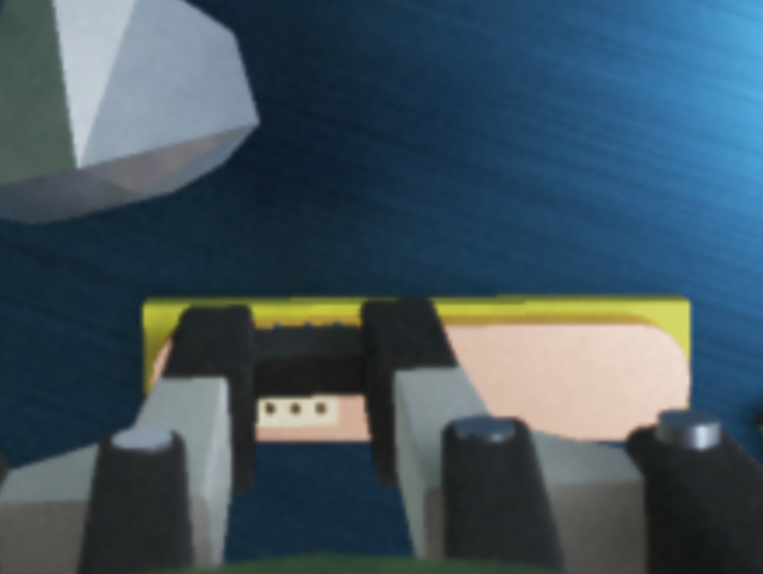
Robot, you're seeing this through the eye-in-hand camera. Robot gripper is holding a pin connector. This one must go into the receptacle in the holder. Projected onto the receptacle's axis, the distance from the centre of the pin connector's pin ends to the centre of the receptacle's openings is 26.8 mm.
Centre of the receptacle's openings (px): [294, 409]
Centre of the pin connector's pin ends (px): [307, 327]
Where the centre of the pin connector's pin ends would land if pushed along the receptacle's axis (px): [304, 275]
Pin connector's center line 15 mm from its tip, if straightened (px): [309, 364]

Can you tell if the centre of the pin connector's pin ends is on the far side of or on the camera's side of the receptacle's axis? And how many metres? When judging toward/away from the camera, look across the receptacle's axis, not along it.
Camera's side, 0.0189 m

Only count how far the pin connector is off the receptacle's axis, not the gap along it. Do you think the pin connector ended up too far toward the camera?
Yes

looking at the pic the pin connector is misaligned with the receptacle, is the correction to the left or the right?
to the left

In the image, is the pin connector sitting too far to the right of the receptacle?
Yes
